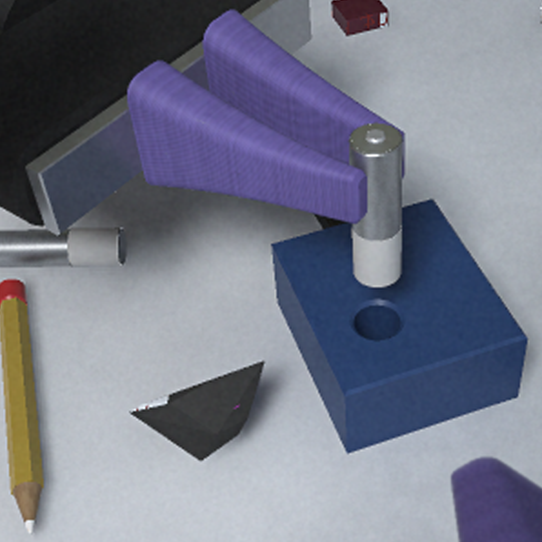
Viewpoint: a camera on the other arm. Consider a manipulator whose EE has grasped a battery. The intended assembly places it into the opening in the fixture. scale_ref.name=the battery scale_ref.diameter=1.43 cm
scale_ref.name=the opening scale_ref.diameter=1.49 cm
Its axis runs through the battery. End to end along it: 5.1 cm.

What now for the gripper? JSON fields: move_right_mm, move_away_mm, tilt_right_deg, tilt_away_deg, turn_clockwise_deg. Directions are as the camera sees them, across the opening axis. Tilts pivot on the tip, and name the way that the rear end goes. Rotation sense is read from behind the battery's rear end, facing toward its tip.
{"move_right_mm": -0.1, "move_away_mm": -0.1, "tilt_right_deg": 1, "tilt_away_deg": 0, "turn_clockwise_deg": 0}
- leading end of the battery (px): (377, 271)
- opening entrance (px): (377, 319)
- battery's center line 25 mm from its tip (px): (376, 208)
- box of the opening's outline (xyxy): [353, 302, 400, 337]
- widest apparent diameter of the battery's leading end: 48 px
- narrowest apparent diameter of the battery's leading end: 34 px
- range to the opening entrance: 31.9 cm
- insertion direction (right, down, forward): [0.04, 0.70, 0.72]
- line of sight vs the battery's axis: 44.7°
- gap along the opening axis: 22 mm
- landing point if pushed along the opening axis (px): (377, 319)
